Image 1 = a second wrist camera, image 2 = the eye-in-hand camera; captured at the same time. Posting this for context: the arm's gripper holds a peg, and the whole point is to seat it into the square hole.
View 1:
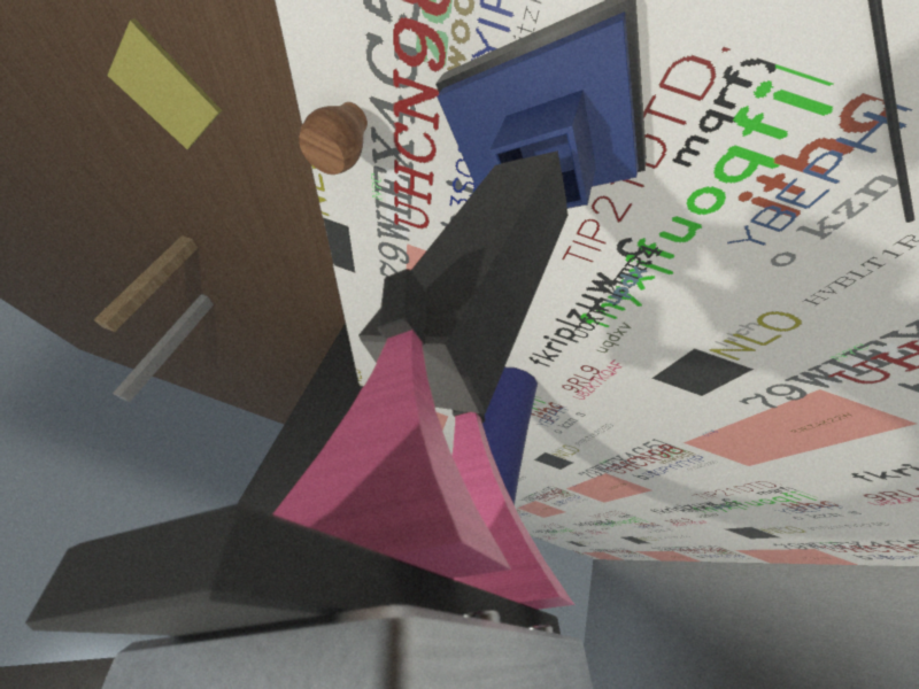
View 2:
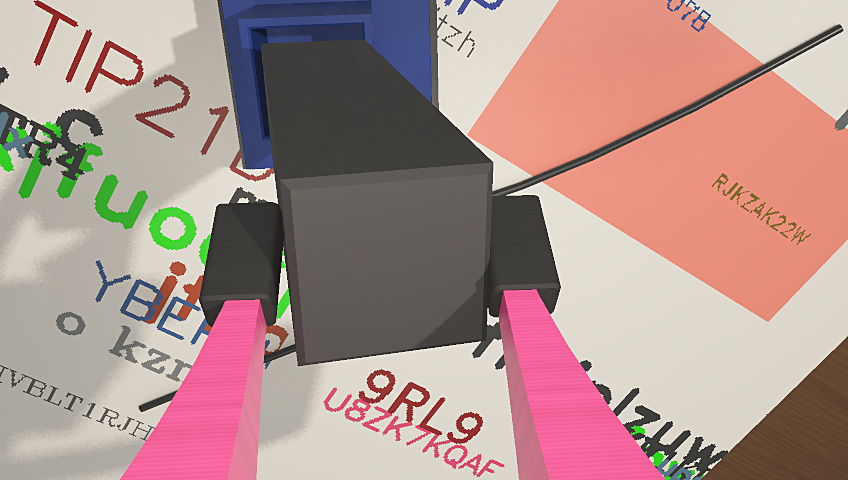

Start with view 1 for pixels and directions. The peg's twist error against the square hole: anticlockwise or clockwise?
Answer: The twist error is clockwise.
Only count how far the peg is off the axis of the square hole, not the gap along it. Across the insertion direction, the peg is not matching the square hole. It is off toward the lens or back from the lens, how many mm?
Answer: Toward the lens, 2.1 mm.
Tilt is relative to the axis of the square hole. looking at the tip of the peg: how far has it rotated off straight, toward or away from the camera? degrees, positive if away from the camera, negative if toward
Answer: +8°
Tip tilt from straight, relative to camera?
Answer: 8° away from the camera.
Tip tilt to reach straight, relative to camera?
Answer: 8° toward the camera.
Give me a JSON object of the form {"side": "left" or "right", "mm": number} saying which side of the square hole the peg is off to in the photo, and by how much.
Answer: {"side": "left", "mm": 1.4}
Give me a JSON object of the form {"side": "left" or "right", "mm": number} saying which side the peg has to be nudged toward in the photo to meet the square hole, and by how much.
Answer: {"side": "right", "mm": 1.4}
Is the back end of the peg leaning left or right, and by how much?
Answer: Left, 6°
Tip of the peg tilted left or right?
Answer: Right
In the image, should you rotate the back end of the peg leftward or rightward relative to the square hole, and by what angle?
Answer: Rightward, 6°
